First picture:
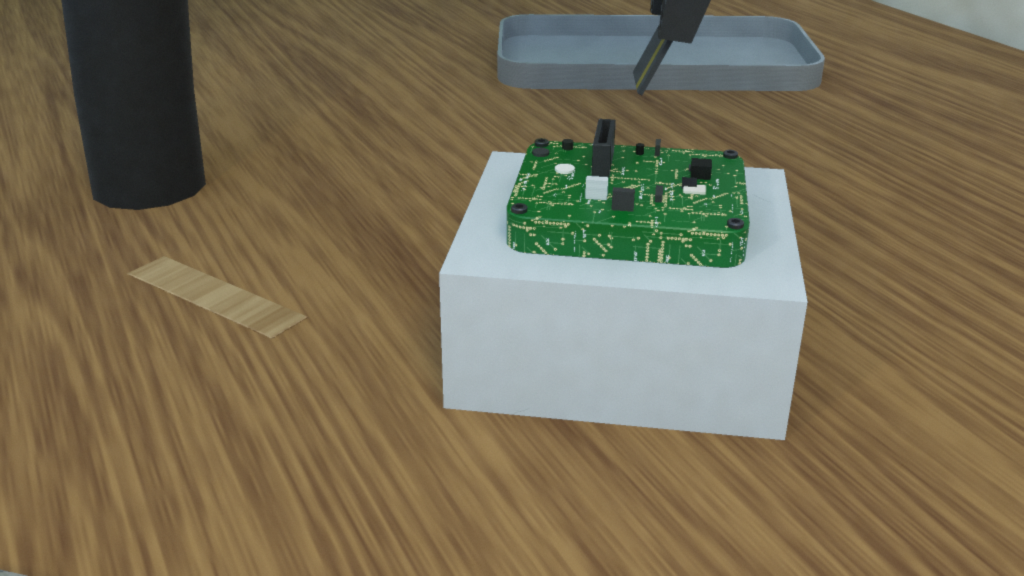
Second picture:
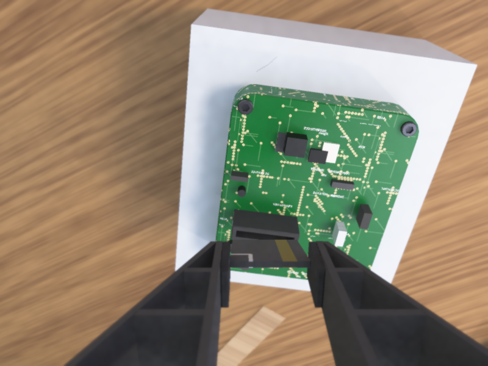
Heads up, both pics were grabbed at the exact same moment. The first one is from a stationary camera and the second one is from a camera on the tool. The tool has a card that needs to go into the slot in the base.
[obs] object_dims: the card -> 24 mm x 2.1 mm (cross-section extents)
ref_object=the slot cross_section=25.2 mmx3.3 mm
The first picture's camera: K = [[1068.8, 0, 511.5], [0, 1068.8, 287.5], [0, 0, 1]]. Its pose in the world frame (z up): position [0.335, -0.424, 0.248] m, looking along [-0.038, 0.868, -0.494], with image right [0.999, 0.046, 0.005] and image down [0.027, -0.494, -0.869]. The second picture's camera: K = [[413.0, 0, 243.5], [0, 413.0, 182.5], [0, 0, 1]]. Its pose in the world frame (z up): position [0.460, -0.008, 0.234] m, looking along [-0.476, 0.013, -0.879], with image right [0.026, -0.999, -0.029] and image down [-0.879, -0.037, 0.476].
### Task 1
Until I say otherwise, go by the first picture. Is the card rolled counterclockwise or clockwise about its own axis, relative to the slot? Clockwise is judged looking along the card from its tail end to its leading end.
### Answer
counterclockwise

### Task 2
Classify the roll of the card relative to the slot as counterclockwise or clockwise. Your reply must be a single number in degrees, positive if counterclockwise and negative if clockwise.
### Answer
+7.8

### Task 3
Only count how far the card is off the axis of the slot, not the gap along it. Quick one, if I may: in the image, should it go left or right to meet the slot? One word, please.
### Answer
left

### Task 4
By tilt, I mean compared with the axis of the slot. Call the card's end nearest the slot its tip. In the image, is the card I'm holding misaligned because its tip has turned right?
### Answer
No

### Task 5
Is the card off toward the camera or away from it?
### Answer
away

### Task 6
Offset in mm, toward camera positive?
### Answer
-1.8 mm

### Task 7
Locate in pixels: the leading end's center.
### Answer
(637, 83)

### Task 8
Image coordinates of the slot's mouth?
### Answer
(604, 131)

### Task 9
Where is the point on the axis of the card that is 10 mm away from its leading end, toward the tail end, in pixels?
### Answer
(649, 61)

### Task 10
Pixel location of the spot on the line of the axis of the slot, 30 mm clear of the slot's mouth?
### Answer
(608, 59)

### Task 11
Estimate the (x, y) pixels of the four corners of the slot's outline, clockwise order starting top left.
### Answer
(602, 120), (610, 120), (606, 143), (598, 142)

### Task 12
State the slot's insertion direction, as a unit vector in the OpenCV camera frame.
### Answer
[0.00, 0.87, 0.49]

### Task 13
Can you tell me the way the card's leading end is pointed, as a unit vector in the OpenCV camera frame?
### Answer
[-0.43, 0.77, 0.48]

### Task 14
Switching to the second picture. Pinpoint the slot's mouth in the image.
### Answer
(265, 237)

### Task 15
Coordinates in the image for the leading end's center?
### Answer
(264, 242)

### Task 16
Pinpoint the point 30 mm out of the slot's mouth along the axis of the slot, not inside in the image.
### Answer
(266, 285)

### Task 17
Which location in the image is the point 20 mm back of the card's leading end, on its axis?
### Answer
(267, 254)

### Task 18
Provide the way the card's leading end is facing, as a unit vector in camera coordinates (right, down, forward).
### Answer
[0.00, -0.06, 1.00]

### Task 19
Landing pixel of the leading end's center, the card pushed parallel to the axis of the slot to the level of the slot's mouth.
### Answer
(264, 213)

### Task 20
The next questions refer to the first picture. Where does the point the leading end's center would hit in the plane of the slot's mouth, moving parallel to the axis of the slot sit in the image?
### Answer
(634, 131)

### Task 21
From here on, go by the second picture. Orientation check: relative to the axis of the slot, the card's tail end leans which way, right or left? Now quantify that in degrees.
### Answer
2.6° right

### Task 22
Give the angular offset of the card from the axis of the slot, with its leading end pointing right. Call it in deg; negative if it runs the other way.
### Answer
-2.6
